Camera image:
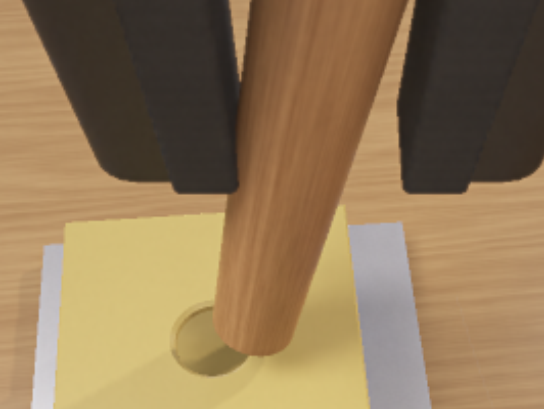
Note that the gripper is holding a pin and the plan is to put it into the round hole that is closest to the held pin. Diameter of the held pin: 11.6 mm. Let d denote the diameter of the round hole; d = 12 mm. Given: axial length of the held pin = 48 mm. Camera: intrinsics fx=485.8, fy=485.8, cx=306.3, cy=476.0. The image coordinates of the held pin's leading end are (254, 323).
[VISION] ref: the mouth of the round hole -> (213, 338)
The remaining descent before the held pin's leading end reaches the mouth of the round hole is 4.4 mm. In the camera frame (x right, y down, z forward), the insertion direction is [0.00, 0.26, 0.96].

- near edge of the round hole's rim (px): (222, 372)
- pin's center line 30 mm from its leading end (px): (308, 87)
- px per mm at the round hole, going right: 6.7
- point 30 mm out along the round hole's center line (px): (152, 160)
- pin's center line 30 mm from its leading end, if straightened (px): (215, 115)
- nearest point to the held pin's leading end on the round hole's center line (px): (207, 321)
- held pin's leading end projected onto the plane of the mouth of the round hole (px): (257, 339)
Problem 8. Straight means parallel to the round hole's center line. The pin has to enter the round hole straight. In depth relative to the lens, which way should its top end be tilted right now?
Toward the lens
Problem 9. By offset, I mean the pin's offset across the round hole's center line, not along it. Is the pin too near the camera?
Yes
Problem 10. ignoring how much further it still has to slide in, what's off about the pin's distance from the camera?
it's too close
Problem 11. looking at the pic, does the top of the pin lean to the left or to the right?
right
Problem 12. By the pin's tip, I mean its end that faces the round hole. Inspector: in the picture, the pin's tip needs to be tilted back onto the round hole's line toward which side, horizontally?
Right
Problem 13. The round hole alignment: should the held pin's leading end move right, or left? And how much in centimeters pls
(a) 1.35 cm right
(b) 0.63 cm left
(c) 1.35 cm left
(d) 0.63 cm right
b
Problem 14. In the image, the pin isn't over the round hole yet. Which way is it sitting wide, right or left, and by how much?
Right, 6.3 mm
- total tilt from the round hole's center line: 18°
